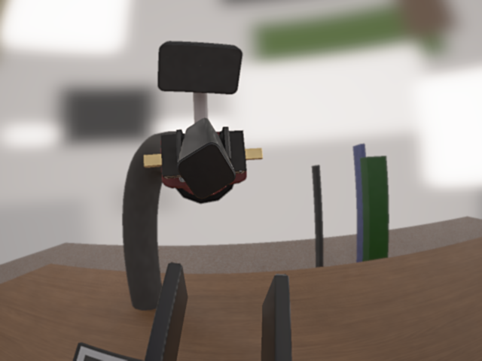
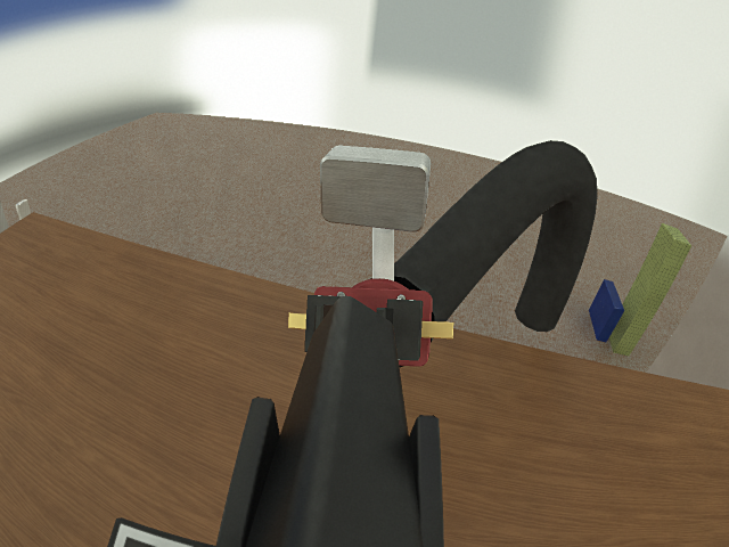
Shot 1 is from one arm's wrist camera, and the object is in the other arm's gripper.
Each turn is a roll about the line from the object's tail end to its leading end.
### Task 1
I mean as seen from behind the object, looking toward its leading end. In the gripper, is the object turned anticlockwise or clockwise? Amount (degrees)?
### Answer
Clockwise, 28 degrees
